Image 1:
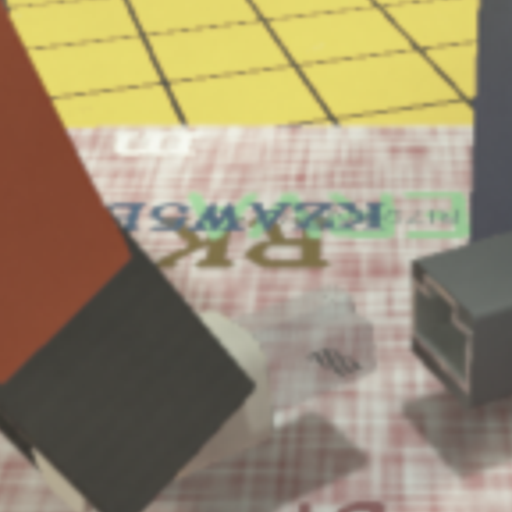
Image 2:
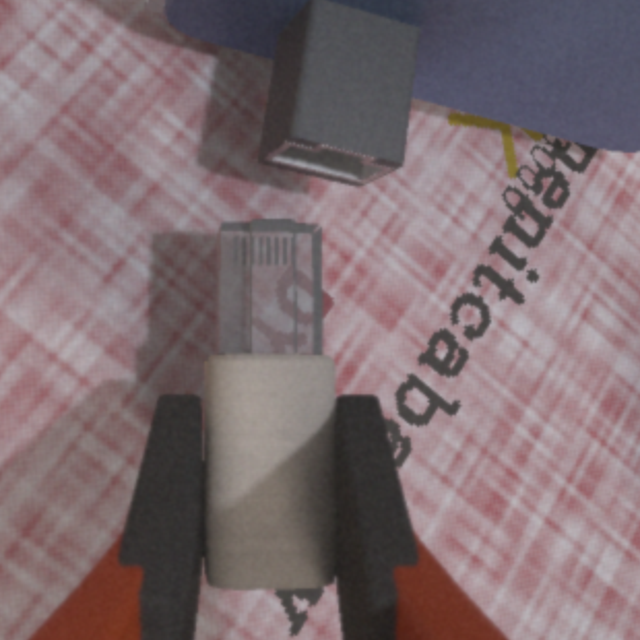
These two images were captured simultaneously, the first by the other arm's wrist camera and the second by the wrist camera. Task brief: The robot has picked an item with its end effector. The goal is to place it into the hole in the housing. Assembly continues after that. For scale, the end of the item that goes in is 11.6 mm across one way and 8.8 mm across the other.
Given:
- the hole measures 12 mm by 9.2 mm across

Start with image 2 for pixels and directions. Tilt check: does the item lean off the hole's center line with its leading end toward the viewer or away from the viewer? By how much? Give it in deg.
1° toward

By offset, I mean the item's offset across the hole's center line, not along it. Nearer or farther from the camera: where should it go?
farther

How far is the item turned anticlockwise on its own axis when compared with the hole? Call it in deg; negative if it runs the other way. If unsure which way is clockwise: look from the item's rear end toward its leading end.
11

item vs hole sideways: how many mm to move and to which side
5.9 mm, right

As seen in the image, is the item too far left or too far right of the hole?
Too far left

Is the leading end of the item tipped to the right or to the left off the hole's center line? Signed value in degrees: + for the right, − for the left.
-9

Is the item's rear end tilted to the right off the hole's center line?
yes

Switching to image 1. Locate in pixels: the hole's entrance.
[440, 334]

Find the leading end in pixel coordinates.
[347, 330]

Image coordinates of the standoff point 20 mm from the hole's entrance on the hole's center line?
[287, 381]

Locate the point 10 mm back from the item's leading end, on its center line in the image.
[277, 358]

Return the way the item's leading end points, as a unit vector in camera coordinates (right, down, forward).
[0.81, -0.29, 0.51]

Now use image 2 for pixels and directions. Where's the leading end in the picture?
[268, 227]

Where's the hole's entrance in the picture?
[327, 163]

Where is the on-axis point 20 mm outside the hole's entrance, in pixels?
[304, 326]

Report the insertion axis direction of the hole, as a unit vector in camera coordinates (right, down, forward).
[0.15, -0.96, 0.25]

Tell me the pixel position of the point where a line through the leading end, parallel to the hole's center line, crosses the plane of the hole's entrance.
[280, 152]

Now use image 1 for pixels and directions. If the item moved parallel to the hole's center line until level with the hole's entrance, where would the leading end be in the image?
[414, 310]

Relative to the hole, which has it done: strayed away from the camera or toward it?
away

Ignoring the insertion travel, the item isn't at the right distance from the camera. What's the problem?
It's too far from the camera.

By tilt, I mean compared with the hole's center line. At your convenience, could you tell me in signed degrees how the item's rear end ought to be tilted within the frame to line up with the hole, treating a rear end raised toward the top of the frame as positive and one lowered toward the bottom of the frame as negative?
+4°
